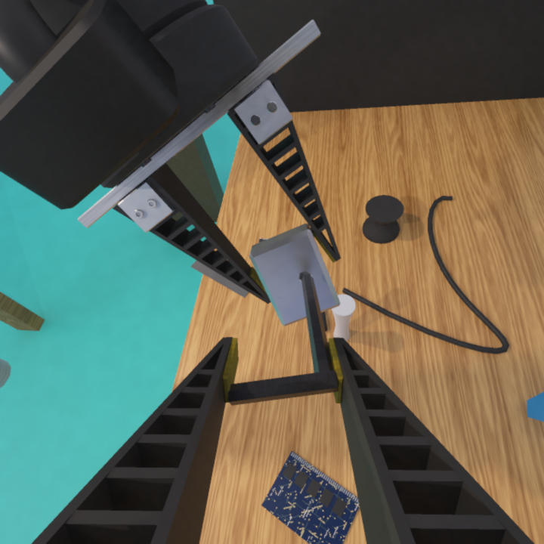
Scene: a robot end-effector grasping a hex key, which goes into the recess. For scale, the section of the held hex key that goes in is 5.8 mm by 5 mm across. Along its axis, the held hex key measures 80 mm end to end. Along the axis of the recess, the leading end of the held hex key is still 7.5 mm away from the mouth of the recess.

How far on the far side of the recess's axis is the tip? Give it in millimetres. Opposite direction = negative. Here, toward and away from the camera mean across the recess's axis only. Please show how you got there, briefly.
Tip at (307, 279), recess at (305, 277)
Gap along the axis ≈ 7.5 mm
Pushed straight in, it lands at (306, 273)
Its miss has a component of 3.2 px closer to the camera
Scale that way ≈ 1.85 px/mm
Offset = 3.2 / 1.85 = 1.7 mm
Answer: -1.7
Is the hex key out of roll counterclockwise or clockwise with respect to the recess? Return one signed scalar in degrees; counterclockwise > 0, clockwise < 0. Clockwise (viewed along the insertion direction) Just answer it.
-14
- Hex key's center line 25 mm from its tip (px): (311, 301)
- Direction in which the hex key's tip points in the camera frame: [0.02, -0.35, 0.93]
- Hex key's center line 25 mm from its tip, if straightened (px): (311, 301)
